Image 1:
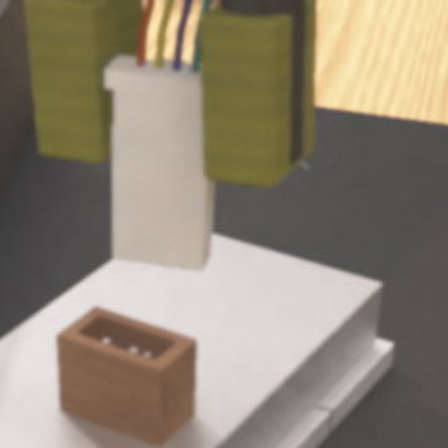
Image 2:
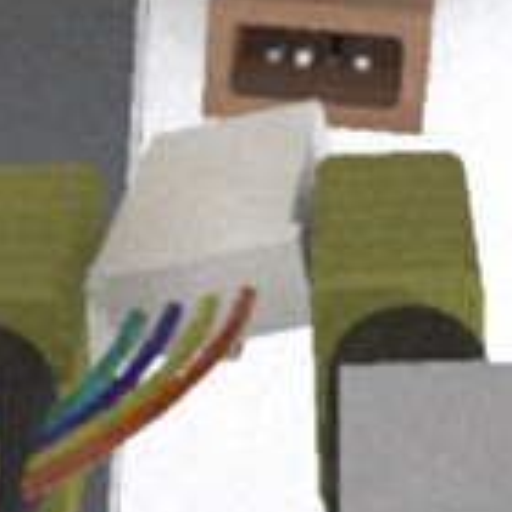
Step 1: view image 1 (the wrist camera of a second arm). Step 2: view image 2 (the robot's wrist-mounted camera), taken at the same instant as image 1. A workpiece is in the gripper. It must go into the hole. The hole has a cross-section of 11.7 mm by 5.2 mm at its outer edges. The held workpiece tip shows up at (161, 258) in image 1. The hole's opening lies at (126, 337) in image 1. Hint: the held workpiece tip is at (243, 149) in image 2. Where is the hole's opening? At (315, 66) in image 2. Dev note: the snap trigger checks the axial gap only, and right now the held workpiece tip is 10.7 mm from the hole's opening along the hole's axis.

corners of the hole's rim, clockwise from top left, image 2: (231, 21), (405, 36), (399, 110), (226, 95)
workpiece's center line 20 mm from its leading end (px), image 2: (198, 287)
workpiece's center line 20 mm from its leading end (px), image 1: (166, 89)
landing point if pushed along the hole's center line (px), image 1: (160, 336)
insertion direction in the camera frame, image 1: [-0.02, 0.78, 0.62]

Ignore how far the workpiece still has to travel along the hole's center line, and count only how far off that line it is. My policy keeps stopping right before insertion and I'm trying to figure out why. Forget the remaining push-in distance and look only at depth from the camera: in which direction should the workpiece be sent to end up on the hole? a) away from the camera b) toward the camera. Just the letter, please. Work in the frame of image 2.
b

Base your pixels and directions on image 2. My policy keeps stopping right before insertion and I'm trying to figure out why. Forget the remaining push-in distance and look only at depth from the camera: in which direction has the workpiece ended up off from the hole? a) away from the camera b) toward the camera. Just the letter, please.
a
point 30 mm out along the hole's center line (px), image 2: (268, 234)

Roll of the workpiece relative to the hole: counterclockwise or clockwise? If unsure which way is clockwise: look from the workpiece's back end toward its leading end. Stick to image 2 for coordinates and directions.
counterclockwise

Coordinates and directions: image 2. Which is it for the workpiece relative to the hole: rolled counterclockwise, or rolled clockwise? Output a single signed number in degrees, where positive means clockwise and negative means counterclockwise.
-18
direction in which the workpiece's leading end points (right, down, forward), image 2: [0.05, -0.19, 0.98]
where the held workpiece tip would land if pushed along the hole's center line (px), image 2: (261, 95)
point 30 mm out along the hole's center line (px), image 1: (124, 97)

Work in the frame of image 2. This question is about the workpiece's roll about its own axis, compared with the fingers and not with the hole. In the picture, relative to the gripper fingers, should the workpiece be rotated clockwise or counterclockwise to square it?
It should be rotated clockwise.

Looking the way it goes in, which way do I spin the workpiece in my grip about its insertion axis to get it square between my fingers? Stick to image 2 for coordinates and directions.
Clockwise
